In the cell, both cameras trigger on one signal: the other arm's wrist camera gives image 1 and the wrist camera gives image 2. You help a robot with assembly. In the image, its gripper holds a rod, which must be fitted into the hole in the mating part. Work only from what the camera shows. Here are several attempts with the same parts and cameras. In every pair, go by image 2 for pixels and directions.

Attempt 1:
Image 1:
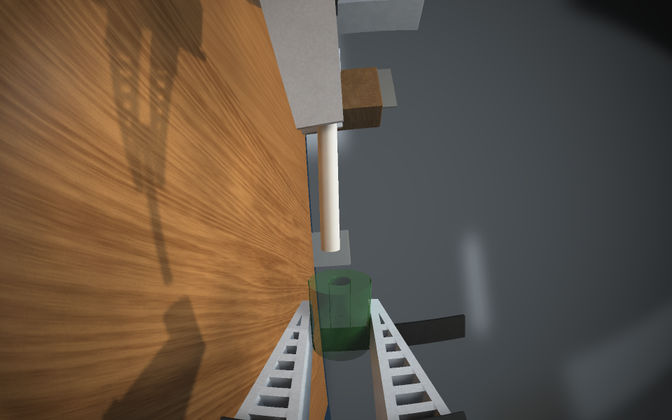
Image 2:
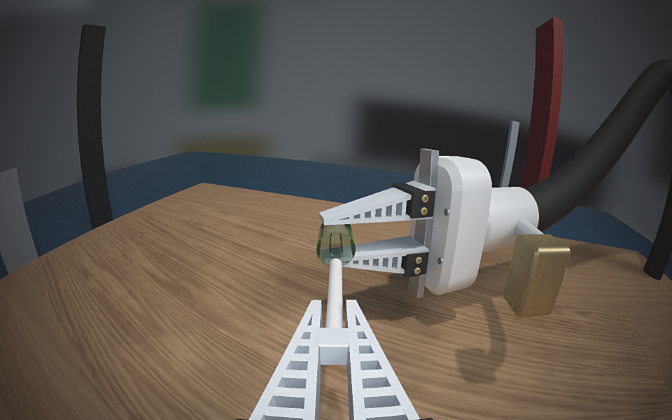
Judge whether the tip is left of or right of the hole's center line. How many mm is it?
Left, 0.3 mm
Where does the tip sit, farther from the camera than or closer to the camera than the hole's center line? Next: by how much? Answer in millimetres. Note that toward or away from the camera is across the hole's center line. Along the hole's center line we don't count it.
Farther, 2.8 mm
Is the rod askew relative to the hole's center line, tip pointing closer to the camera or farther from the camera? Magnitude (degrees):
0°
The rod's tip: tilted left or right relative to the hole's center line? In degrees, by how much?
Right, 1°
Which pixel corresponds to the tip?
[335, 263]
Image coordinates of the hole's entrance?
[336, 250]
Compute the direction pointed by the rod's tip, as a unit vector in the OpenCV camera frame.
[0.01, -0.27, 0.96]
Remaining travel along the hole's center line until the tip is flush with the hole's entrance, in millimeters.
11.5 mm

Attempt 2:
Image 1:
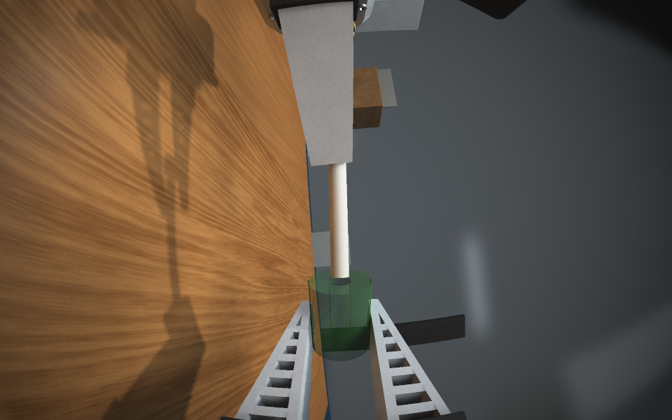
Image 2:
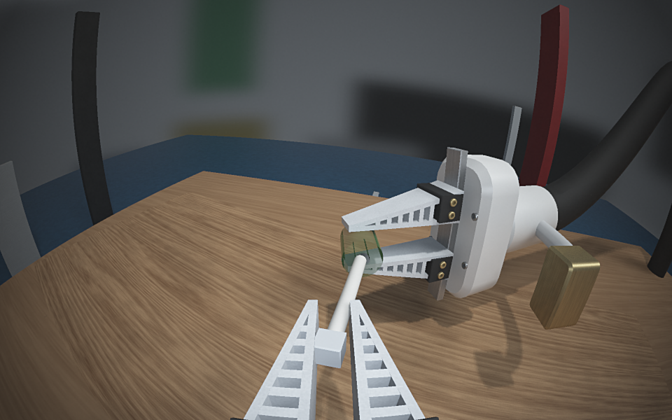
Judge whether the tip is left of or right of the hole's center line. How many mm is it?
Left, 1.2 mm
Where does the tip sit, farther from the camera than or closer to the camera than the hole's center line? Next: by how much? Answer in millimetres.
Closer, 0.4 mm
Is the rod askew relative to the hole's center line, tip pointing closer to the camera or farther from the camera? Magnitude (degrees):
Farther, 3°
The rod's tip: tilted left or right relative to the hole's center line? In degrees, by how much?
Right, 14°
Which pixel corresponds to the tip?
[360, 260]
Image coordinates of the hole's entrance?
[362, 259]
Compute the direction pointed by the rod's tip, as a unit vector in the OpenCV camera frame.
[0.24, -0.33, 0.91]
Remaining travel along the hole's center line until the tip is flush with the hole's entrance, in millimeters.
0.9 mm

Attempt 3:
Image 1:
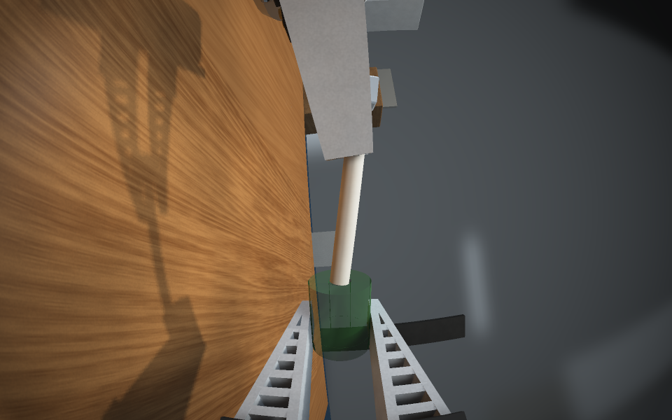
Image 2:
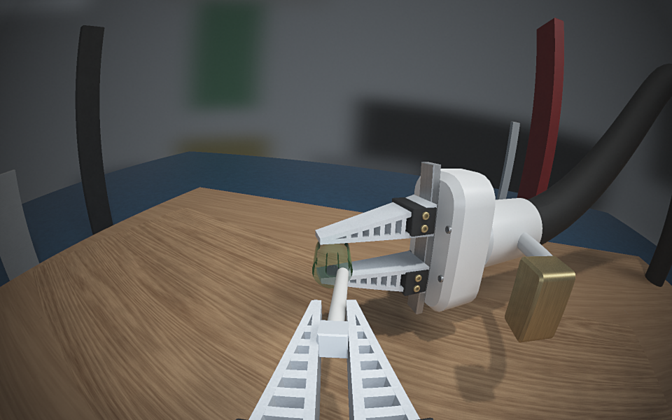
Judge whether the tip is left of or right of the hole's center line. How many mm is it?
Right, 5.5 mm
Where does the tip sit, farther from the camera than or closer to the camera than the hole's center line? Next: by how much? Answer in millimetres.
Farther, 0.2 mm
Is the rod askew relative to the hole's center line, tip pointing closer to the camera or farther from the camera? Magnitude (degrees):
Farther, 8°
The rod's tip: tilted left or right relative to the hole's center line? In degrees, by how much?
Right, 4°
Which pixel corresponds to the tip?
[342, 273]
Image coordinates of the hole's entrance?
[332, 271]
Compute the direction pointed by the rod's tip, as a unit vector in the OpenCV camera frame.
[0.07, -0.14, 0.99]
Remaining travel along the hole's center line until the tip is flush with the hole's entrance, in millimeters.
2.0 mm

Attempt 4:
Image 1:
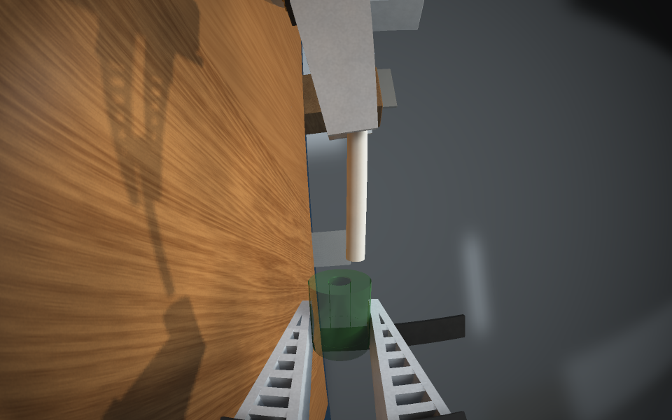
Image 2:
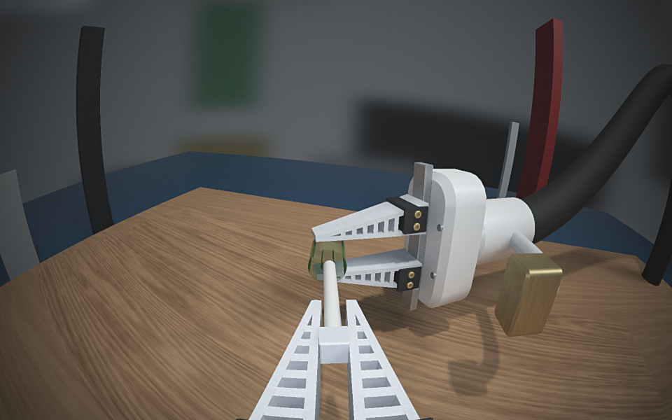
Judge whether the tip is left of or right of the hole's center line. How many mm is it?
Right, 1.0 mm
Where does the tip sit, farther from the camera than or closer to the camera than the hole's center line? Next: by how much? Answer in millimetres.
Closer, 5.4 mm
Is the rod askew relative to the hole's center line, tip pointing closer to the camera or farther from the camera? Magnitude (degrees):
Farther, 2°
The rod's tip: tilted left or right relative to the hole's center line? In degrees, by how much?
Left, 2°
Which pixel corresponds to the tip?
[329, 265]
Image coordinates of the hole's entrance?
[327, 267]
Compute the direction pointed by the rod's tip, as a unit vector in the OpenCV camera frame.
[-0.05, -0.24, 0.97]
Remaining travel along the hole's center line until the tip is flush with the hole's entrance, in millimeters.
8.5 mm
